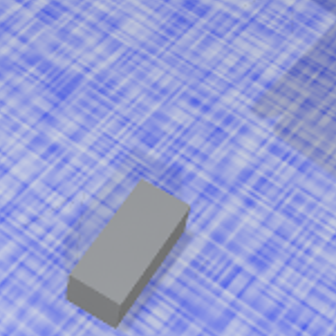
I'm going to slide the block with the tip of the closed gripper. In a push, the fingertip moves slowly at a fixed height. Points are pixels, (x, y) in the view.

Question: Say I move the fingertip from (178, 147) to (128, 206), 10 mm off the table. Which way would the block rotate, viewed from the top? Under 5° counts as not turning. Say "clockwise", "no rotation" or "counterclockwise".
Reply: counterclockwise
